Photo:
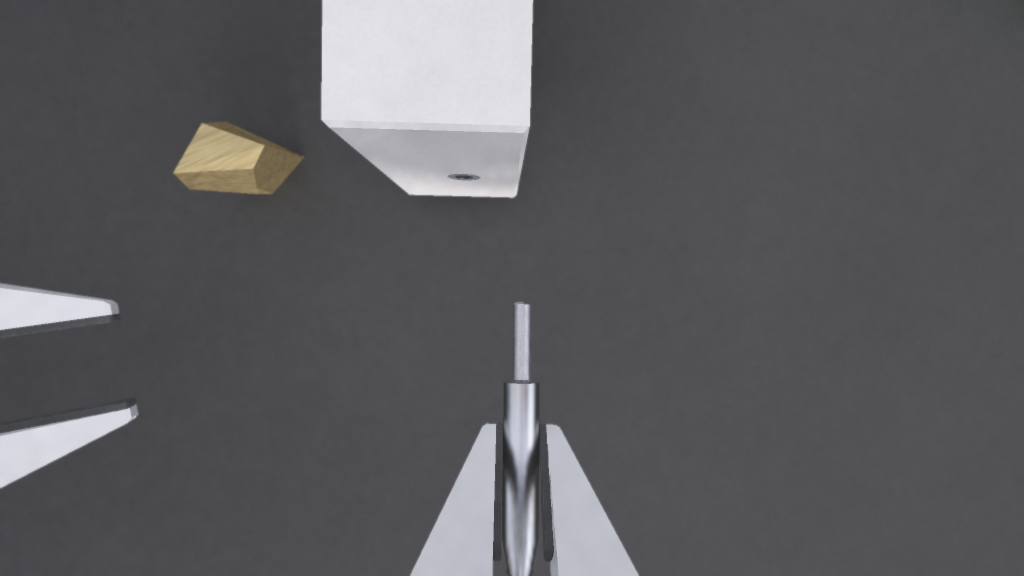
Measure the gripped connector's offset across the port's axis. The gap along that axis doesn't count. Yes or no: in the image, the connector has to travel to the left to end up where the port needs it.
Yes
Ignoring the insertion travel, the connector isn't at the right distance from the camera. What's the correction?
Move it farther from the camera.
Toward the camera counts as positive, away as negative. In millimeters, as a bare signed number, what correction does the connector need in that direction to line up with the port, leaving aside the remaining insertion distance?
-10.9
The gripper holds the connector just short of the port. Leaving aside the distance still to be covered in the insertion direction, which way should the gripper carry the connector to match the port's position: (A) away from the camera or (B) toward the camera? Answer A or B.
A
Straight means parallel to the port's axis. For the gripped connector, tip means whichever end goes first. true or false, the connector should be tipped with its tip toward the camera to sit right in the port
true
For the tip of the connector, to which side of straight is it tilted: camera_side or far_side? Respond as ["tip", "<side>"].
["tip", "far_side"]
